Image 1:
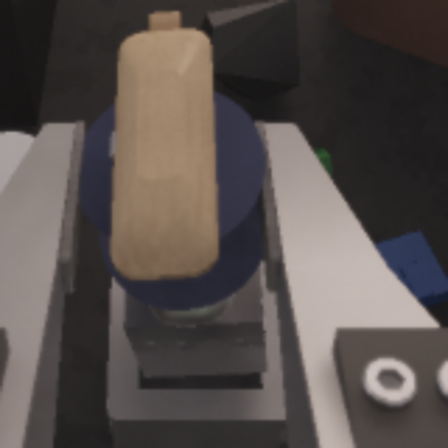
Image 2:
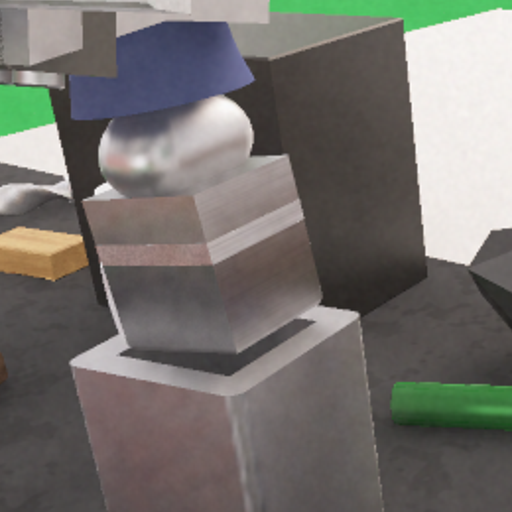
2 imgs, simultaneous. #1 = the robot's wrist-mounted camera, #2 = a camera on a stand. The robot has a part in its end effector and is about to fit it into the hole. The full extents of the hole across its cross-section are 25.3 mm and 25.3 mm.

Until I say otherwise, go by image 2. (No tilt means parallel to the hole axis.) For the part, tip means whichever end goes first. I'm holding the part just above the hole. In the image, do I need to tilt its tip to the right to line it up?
No
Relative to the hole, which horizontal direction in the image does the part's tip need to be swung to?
Left
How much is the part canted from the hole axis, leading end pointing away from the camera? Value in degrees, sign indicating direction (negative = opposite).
-5.0
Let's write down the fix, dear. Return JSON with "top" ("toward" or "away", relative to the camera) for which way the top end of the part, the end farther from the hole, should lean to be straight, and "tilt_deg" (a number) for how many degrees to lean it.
{"top": "toward", "tilt_deg": 5.0}
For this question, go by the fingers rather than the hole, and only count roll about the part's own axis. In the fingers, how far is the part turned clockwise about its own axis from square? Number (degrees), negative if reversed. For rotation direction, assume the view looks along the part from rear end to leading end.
0.0
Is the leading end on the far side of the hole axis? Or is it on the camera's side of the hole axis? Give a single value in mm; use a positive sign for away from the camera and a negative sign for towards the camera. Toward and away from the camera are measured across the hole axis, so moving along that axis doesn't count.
0.5
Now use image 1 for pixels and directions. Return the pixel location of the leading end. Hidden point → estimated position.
(205, 319)
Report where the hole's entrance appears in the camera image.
(199, 330)
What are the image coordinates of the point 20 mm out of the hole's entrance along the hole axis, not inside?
(202, 290)
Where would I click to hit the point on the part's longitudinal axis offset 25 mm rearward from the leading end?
(193, 267)
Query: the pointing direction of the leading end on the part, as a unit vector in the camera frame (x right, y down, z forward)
[0.12, 0.56, 0.82]
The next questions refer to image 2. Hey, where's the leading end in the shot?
(228, 326)
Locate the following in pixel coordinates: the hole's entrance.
(218, 337)
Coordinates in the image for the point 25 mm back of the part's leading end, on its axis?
(190, 190)
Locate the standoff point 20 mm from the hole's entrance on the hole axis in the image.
(198, 231)
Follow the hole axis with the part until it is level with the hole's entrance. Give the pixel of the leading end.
(230, 334)
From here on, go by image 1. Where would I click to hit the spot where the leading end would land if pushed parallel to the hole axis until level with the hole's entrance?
(204, 322)
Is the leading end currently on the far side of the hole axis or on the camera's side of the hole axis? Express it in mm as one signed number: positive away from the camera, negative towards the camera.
1.9
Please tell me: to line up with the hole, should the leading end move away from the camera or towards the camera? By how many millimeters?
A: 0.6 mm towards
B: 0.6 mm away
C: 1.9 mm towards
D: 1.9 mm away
C
